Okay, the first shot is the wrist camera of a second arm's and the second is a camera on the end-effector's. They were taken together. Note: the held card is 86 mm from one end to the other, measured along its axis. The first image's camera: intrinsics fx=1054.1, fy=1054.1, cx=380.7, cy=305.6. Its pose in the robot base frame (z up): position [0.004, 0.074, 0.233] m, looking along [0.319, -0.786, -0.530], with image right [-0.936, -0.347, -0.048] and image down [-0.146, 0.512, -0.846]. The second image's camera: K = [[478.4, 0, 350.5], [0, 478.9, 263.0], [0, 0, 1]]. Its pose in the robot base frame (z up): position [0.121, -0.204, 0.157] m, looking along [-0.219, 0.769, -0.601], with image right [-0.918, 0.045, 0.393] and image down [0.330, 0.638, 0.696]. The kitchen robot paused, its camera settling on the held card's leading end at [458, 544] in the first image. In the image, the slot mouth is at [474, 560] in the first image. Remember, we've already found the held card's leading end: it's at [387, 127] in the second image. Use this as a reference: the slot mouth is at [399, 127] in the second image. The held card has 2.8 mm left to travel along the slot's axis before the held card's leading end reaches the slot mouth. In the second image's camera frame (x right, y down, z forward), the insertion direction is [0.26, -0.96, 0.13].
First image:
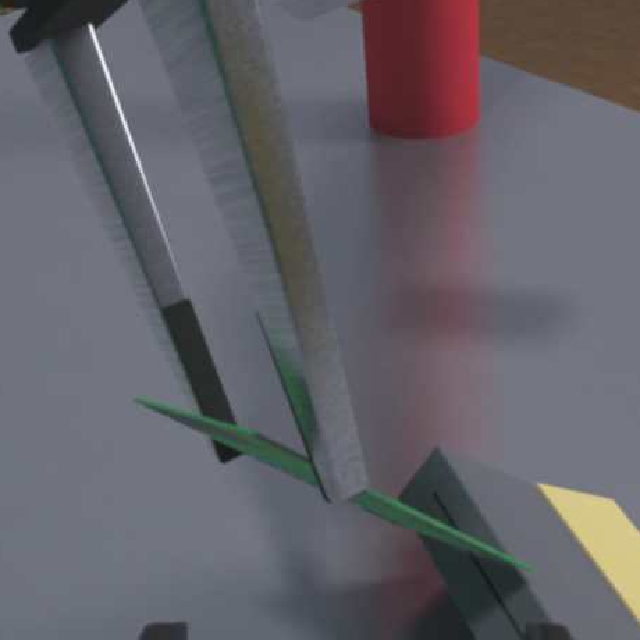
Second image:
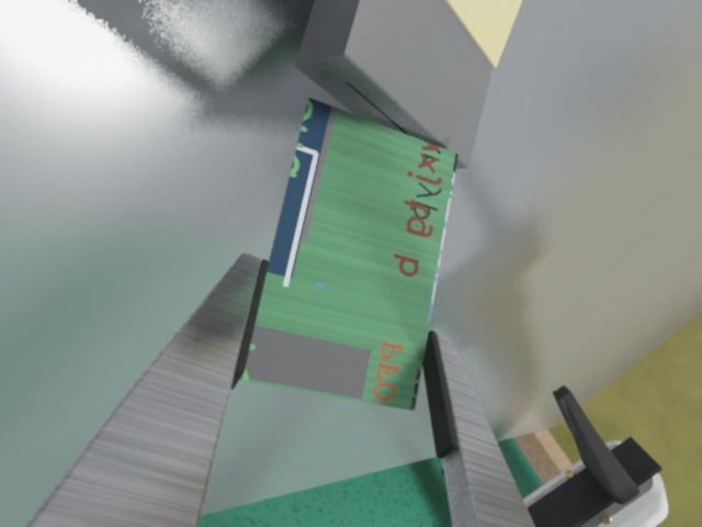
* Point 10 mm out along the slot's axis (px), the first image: [446, 550]
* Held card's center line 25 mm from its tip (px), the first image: [389, 511]
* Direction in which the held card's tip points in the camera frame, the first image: [0.70, 0.44, 0.56]
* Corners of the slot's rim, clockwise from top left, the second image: [347, 84], [350, 84], [439, 160], [436, 160]
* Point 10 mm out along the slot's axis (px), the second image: [391, 155]
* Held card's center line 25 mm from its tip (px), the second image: [372, 199]
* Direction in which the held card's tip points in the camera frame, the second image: [0.20, -0.96, 0.19]
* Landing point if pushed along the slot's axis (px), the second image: [389, 119]
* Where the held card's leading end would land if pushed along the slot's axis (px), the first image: [465, 547]
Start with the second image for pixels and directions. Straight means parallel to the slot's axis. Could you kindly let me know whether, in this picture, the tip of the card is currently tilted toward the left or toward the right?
The tip is tilted toward the left.
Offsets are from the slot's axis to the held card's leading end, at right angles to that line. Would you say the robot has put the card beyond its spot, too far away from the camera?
No
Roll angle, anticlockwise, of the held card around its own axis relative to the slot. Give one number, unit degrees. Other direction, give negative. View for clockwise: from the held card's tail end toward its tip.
29
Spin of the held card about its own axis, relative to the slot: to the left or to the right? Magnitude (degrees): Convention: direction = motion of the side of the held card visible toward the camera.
29° left
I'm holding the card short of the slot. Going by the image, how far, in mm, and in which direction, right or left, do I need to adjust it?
3.7 mm, right
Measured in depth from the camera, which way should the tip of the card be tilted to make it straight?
Toward the camera
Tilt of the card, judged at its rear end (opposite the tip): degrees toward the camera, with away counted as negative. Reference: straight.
3°
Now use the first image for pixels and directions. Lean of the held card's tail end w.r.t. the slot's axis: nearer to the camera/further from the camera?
Nearer
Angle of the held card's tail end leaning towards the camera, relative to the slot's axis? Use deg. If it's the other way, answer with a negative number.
2
